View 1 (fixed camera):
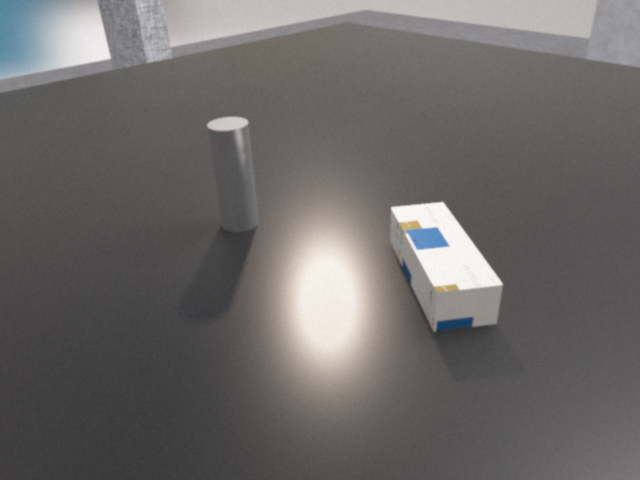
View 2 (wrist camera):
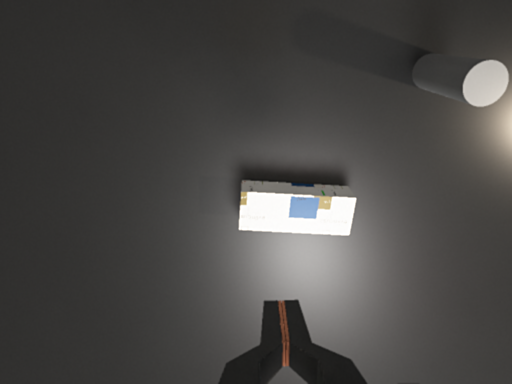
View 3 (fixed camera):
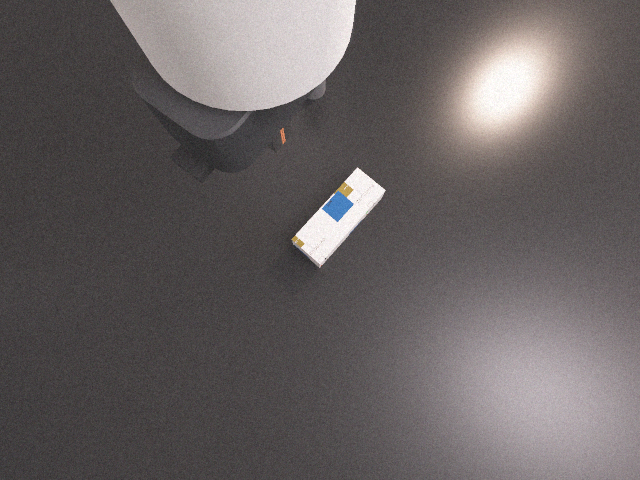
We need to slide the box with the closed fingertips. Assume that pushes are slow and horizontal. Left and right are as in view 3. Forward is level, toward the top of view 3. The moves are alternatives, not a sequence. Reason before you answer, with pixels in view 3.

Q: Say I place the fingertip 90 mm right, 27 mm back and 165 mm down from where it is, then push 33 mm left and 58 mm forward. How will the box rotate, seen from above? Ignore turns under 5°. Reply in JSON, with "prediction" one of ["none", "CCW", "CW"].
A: Center of mass: (338, 218)
Path: (391, 247) to (354, 188)
Looking along the push, its line passes 29 mm right of the center of mass.
Pushing on the right turns it counterclockwise.
Answer: {"prediction": "CCW"}

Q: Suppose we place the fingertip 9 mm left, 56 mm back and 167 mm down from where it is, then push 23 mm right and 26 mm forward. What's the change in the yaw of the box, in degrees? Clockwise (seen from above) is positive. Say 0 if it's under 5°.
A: Center of mass: (338, 218)
Path: (284, 279) to (309, 251)
The line of the push goes through the center of mass.
That leaves almost no lever to turn it.
Answer: 0
